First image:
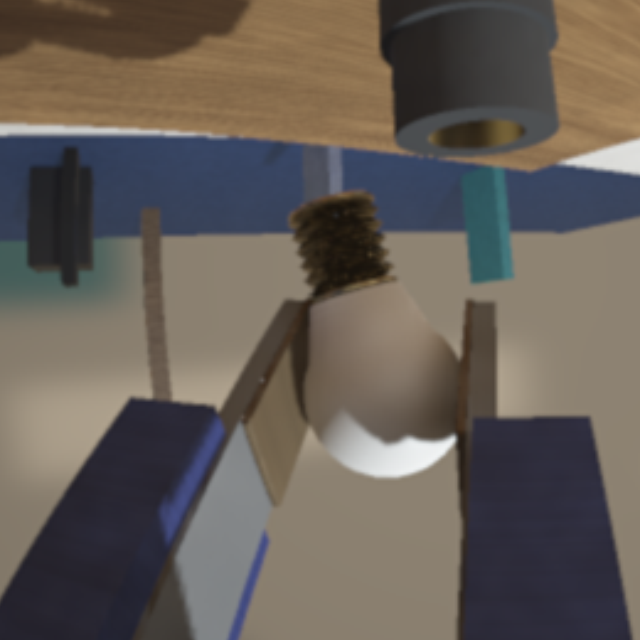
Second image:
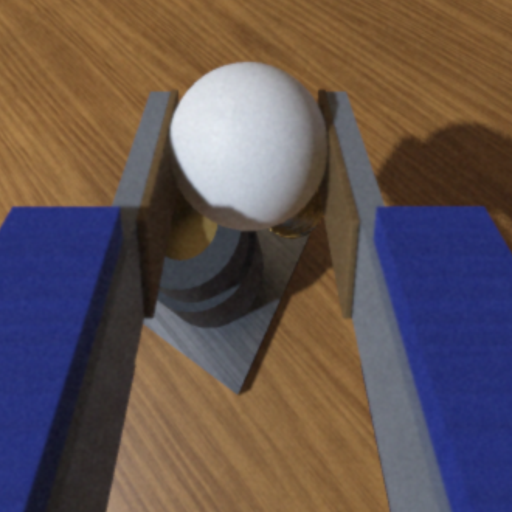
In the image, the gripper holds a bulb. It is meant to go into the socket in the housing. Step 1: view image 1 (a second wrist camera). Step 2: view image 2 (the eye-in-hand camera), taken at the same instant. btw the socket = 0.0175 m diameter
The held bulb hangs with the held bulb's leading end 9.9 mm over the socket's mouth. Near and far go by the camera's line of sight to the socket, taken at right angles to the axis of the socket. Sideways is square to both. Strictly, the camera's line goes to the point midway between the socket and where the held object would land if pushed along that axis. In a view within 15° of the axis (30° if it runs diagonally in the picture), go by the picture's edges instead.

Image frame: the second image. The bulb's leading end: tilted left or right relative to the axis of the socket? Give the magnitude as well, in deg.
Right, 11°
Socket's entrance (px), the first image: [477, 135]
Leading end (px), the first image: [330, 206]
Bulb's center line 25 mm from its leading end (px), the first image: [368, 338]
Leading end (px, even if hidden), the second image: [292, 200]
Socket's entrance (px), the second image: [183, 221]
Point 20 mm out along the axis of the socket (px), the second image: [167, 195]
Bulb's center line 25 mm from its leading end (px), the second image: [263, 162]
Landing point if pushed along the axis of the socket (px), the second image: [293, 213]
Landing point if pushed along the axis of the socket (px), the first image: [328, 154]
